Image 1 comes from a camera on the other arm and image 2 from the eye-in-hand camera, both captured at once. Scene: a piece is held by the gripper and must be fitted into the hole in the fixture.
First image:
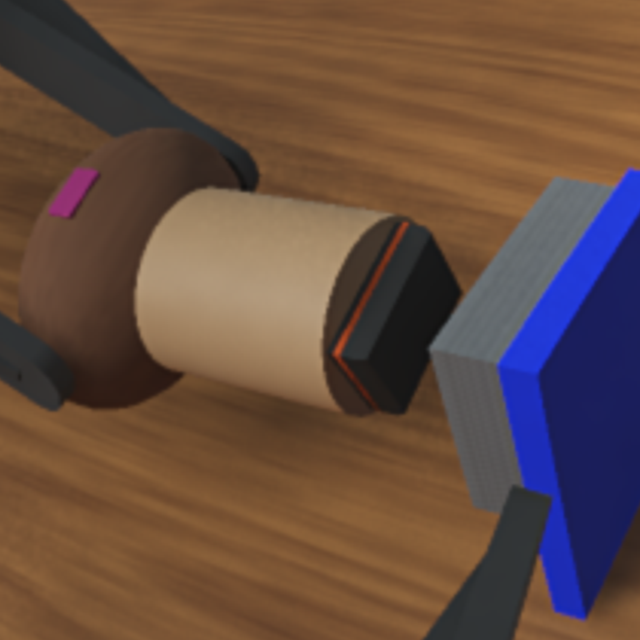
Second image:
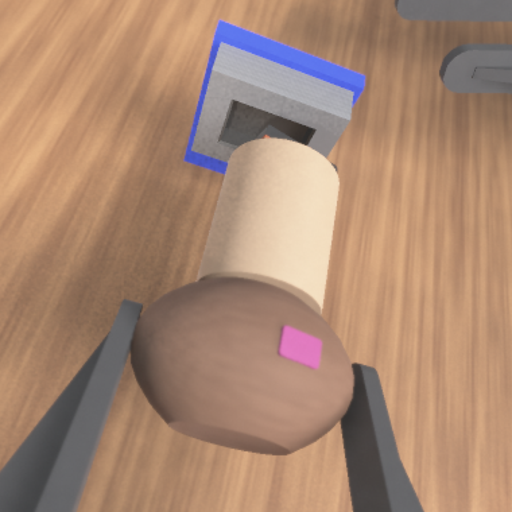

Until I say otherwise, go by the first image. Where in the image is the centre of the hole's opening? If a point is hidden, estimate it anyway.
(512, 339)
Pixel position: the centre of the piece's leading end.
(417, 323)
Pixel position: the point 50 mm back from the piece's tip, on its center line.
(159, 271)
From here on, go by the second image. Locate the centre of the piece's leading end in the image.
(287, 160)
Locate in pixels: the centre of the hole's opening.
(265, 136)
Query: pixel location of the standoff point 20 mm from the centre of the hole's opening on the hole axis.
(252, 193)
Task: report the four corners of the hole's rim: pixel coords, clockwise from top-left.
(233, 101), (313, 130), (292, 167), (220, 142)
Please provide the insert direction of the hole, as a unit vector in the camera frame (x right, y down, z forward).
[0.17, -0.87, 0.47]
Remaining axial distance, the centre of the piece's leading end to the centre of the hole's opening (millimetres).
10.7 mm
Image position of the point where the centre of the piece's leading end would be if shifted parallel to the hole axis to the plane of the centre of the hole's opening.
(292, 129)
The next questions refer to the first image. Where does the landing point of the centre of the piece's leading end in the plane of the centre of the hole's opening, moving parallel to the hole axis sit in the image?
(486, 338)
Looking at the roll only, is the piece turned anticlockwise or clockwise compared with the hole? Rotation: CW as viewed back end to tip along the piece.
Clockwise
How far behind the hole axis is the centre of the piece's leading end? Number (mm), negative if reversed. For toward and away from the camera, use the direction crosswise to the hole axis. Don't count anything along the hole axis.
-8.3
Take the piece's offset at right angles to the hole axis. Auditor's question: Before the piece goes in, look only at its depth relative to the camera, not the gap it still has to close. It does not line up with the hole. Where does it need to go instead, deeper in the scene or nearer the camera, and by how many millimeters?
Deeper in the scene, 8.3 mm
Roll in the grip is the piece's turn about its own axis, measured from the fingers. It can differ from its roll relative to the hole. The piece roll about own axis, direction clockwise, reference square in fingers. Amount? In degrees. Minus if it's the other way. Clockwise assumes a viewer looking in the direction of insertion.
16
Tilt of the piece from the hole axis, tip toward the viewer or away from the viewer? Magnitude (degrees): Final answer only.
Toward, 1°
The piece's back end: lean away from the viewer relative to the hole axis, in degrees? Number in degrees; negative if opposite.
1
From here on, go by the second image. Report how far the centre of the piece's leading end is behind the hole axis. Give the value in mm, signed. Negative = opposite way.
-4.5
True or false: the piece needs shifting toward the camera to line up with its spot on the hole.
False
